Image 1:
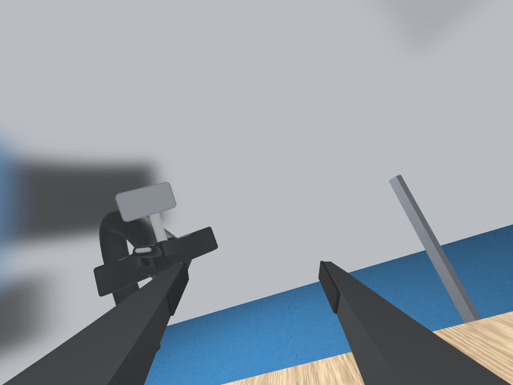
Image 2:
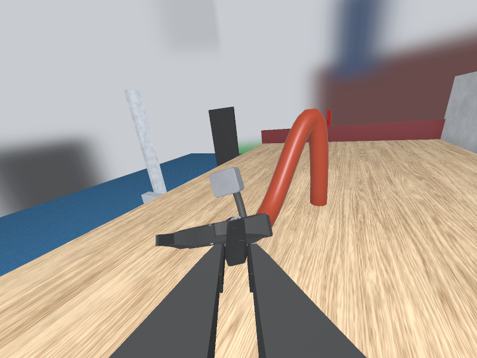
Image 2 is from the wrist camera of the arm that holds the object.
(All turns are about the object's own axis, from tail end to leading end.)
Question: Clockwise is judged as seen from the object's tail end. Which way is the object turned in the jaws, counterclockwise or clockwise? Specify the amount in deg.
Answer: counterclockwise, 16°
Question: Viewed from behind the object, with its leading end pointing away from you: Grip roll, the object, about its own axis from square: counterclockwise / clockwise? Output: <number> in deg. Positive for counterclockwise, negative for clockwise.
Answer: 16
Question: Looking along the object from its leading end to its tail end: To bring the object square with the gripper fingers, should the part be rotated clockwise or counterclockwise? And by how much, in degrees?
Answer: counterclockwise, 16°
